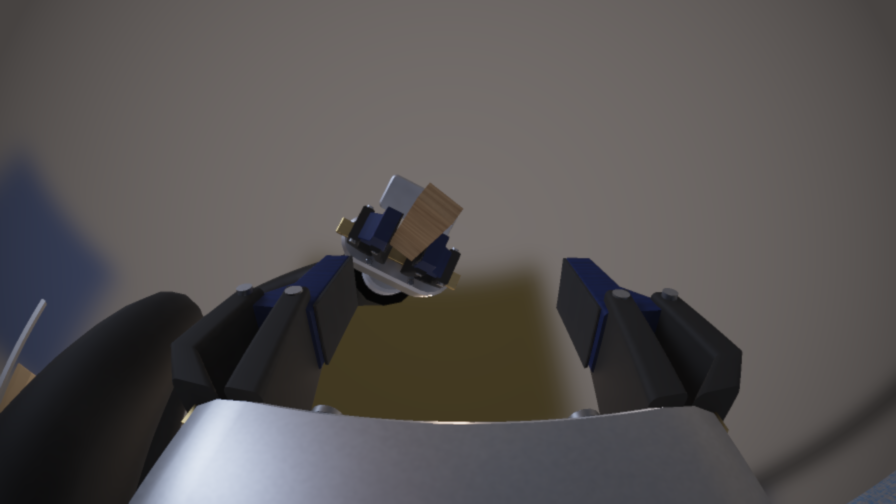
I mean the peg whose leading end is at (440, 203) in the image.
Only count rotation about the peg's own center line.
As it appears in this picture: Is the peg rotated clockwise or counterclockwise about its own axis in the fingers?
Clockwise
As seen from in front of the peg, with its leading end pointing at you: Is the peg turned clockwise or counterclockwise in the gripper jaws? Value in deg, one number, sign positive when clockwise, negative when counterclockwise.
11
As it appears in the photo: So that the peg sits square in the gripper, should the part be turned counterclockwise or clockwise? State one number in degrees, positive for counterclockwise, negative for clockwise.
11
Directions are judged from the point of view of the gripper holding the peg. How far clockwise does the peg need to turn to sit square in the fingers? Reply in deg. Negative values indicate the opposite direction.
11
